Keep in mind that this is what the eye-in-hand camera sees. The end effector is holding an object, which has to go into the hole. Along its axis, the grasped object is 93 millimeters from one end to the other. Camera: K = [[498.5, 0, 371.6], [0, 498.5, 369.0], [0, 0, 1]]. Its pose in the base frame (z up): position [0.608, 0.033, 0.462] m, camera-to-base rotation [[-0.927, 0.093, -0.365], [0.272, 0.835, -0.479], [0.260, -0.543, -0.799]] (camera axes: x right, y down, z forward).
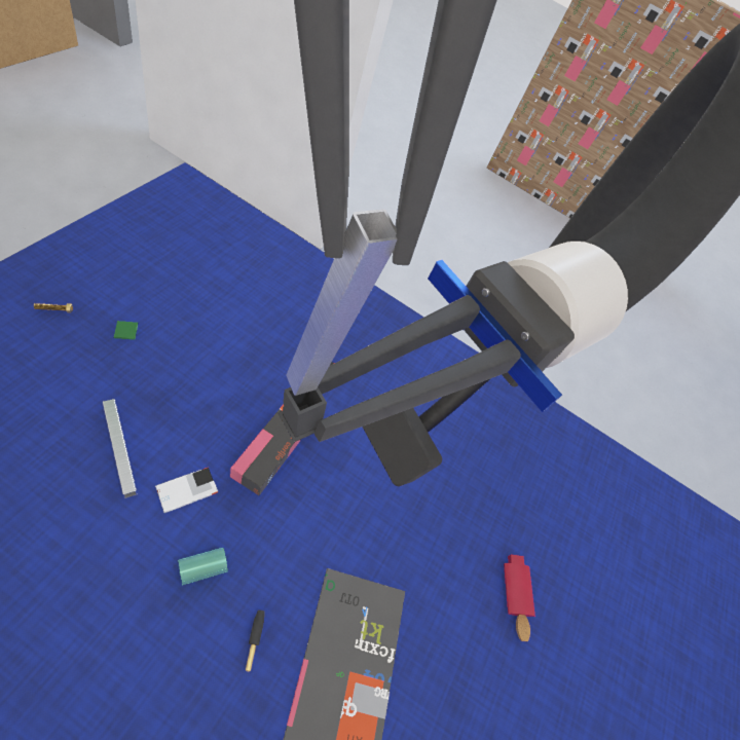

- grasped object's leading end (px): [301, 381]
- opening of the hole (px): [305, 396]
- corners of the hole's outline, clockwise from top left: [288, 391], [310, 381], [322, 401], [300, 410]
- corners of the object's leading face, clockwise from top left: [285, 374], [308, 368], [317, 389], [294, 395]
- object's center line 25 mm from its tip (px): [315, 352]
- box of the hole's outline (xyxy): [288, 381, 322, 410]
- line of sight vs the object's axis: 28°
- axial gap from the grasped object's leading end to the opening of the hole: 6.5 mm
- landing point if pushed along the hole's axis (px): [300, 389]

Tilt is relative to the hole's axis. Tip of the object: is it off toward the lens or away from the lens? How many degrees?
Away from the lens, 4°

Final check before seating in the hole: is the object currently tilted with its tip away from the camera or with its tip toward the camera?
It is tilted with its tip 4° away from the camera.

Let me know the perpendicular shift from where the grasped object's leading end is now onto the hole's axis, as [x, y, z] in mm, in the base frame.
[-1.4, 3.5, 0.1]

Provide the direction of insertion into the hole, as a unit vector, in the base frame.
[-0.08, -0.01, -1.00]

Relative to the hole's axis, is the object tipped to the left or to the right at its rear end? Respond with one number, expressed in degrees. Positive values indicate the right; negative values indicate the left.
+9

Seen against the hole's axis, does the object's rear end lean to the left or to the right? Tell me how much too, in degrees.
9° right

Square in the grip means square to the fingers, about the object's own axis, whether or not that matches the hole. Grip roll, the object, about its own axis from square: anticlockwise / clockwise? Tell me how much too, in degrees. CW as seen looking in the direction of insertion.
30° anticlockwise

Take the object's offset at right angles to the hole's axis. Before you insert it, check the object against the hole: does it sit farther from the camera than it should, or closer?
Farther

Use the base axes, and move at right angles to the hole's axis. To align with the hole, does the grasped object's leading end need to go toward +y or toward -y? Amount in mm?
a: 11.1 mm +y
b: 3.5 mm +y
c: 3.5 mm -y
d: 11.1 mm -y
b
